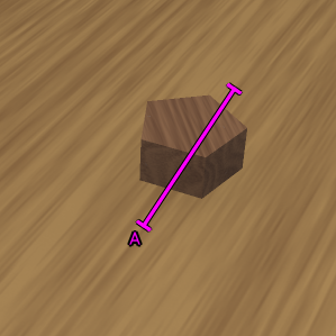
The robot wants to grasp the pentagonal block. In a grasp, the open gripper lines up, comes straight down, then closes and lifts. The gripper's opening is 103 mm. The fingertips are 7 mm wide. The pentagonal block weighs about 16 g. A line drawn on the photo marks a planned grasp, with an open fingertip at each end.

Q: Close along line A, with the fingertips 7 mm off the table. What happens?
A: It's held firmly, and lifts cleanly.
